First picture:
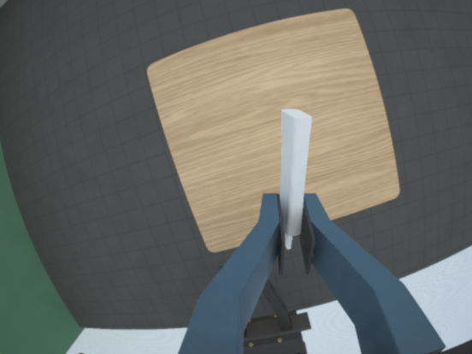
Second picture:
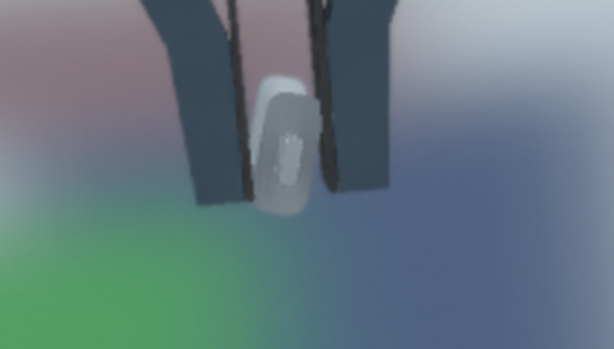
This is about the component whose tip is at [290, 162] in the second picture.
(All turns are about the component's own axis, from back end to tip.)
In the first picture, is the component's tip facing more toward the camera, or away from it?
away
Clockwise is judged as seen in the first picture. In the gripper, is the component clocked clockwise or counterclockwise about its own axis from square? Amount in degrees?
counterclockwise, 16 degrees
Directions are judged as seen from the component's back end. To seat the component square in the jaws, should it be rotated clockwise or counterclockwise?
clockwise
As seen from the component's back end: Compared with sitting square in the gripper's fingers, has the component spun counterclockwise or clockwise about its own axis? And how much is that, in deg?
counterclockwise, 16 degrees
